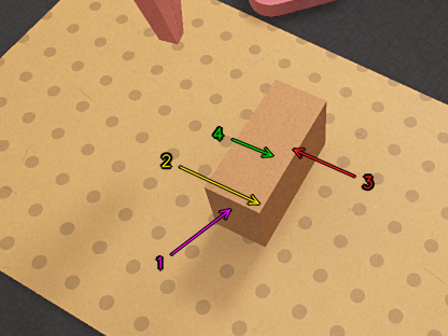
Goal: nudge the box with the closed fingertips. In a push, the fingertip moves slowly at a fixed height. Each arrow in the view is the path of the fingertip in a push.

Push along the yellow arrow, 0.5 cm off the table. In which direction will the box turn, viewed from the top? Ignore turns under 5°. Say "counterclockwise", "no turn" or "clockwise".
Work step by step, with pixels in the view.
The push goes from [180, 166] to [258, 203].
In the view, it goes mostly right.
The center of mass is at [270, 163]. Projected to the push's height, it's at [272, 178].
The push's line passes below the center of mass.
Pushing right, below the center of mass, turns it counterclockwise.
Answer: counterclockwise
